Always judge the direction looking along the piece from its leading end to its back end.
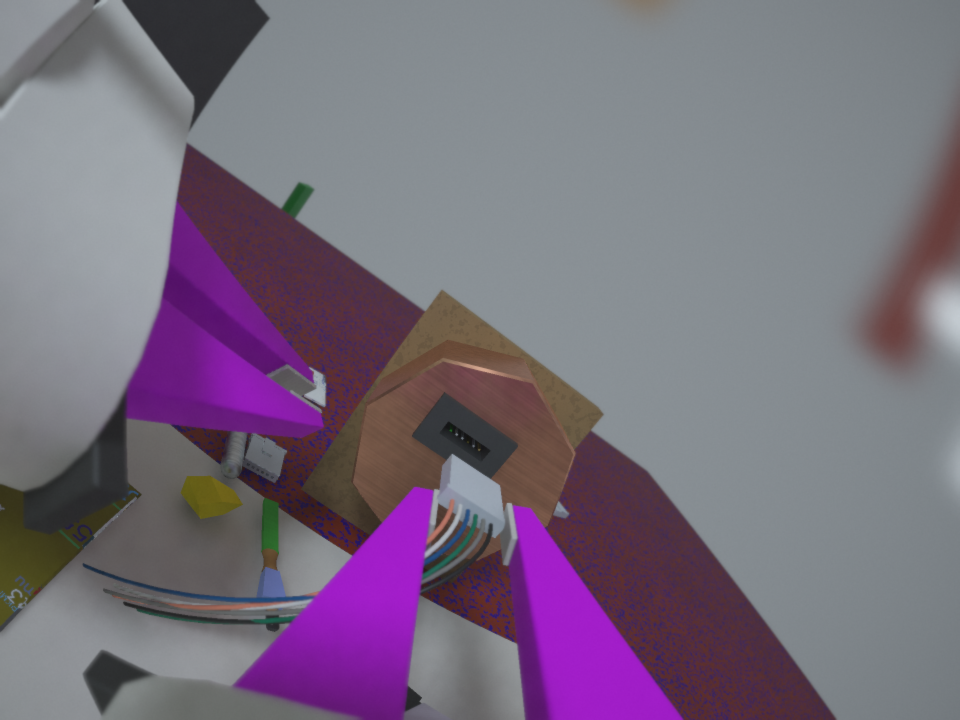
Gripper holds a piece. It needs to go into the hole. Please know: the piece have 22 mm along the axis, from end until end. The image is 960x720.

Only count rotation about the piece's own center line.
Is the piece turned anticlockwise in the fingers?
Yes
